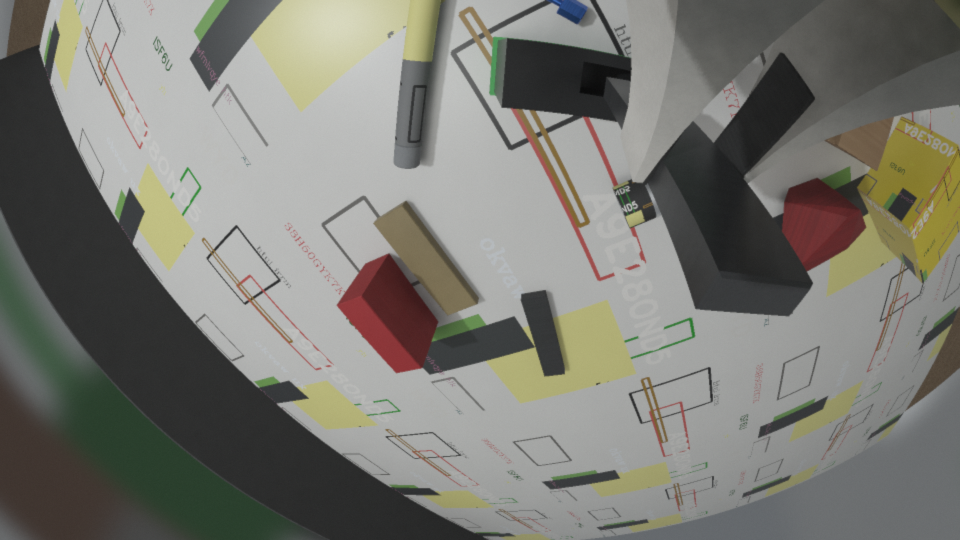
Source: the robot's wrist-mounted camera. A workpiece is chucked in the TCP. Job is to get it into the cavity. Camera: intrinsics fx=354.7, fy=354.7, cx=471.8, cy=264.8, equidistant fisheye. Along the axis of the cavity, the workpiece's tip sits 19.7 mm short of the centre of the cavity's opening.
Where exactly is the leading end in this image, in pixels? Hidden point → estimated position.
[630, 90]
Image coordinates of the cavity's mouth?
[610, 82]
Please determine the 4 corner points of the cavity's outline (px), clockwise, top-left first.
[583, 61], [639, 73], [634, 103], [579, 93]
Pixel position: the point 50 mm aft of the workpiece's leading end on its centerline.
[681, 157]
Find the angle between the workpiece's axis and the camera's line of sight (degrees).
21°
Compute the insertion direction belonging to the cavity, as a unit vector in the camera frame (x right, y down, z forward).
[0.00, -0.58, 0.82]
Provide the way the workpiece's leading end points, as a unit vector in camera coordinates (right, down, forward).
[0.16, -0.69, 0.71]
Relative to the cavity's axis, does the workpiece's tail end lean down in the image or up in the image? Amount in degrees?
down, 11°
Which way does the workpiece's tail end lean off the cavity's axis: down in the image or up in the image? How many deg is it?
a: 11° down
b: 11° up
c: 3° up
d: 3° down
a
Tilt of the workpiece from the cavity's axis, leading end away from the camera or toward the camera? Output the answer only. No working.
away
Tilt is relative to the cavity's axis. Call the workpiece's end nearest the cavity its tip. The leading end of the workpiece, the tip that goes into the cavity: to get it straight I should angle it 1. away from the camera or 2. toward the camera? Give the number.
2
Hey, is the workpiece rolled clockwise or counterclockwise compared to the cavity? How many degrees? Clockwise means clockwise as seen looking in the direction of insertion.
counterclockwise, 3°
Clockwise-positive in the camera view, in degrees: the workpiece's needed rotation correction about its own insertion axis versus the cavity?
3°
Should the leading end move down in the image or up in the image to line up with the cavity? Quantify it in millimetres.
up, 1 mm
